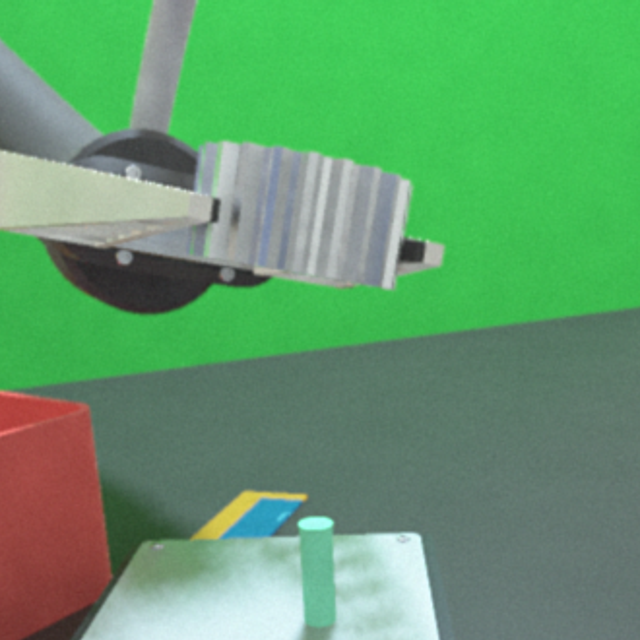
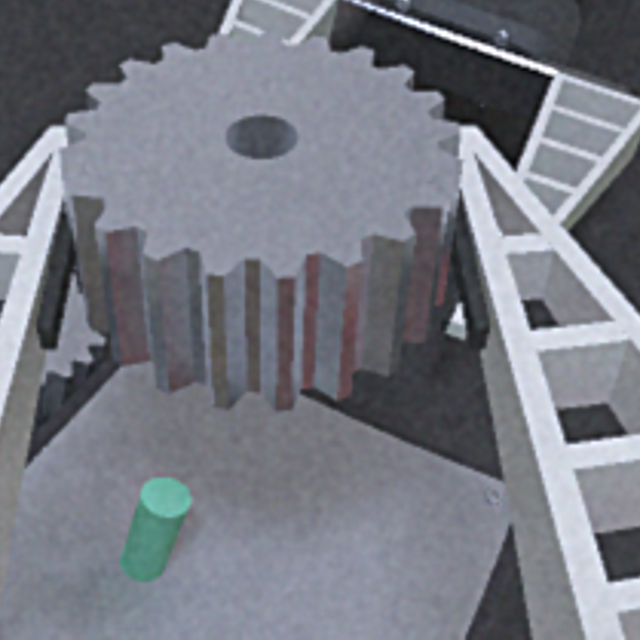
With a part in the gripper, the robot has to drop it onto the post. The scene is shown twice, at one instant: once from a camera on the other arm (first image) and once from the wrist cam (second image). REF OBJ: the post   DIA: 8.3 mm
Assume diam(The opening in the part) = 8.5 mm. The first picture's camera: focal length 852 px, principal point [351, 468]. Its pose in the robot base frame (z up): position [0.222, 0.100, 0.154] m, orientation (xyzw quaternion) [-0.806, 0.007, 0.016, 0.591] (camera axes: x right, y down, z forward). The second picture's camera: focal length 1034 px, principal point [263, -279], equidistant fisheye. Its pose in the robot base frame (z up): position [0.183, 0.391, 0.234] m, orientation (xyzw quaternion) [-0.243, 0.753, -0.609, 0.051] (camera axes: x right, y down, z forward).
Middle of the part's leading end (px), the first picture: [291, 272]
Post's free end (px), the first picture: [315, 523]
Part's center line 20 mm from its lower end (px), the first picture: [305, 179]
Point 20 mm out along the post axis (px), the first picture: [311, 445]
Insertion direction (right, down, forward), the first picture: [0.03, 0.95, 0.30]
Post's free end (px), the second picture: [165, 496]
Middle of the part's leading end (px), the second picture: [261, 271]
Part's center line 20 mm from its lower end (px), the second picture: [261, 154]
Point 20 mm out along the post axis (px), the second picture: [187, 434]
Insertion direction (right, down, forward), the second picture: [-0.22, 0.94, 0.25]
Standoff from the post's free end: 60 mm
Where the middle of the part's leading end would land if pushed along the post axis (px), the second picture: [179, 503]
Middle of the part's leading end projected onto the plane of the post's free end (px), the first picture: [305, 524]
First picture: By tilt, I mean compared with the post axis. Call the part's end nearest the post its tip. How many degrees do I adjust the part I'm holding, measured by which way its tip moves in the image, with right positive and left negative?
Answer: 12°
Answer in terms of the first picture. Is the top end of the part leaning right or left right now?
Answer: Right
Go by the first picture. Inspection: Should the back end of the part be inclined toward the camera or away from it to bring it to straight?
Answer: The back end should be inclined 5° toward the camera.
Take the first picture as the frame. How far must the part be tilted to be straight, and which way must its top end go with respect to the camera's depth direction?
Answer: 5 degrees, top end toward the camera
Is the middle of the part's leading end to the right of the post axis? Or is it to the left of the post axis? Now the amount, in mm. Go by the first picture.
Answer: Left, 3 mm
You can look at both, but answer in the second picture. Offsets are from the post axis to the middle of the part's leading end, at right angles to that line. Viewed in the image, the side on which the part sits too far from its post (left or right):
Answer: Right
